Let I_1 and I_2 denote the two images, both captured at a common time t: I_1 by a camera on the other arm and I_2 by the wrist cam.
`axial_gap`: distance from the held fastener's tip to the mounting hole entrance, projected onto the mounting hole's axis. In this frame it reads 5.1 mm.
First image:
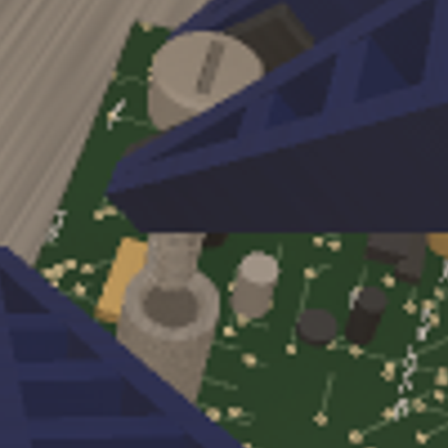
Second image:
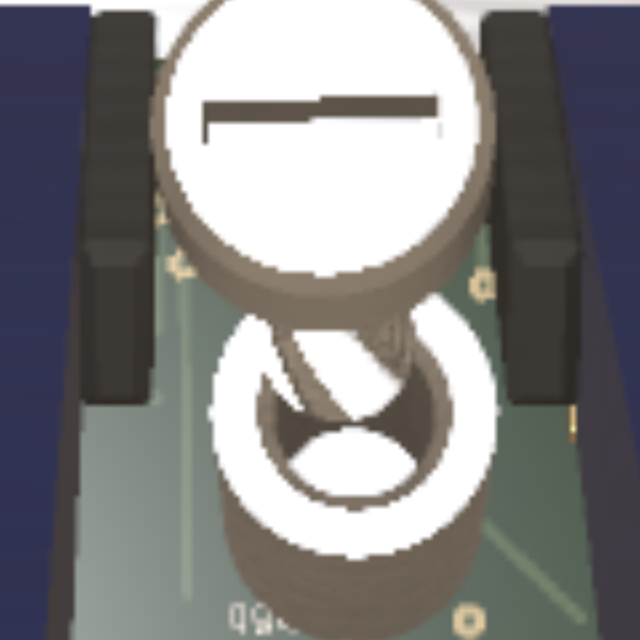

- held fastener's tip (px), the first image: [169, 270]
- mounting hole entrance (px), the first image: [172, 301]
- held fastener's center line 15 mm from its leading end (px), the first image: [190, 166]
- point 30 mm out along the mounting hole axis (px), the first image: [219, 83]
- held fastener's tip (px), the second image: [339, 348]
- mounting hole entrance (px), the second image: [354, 410]
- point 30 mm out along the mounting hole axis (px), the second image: [357, 174]
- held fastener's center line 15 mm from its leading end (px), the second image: [330, 233]
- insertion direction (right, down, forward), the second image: [0.02, 0.44, 0.90]
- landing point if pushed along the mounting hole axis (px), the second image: [339, 384]
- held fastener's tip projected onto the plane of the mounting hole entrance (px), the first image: [162, 302]
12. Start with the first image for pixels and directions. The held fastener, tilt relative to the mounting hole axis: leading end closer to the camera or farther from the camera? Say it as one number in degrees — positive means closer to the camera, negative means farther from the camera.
-1
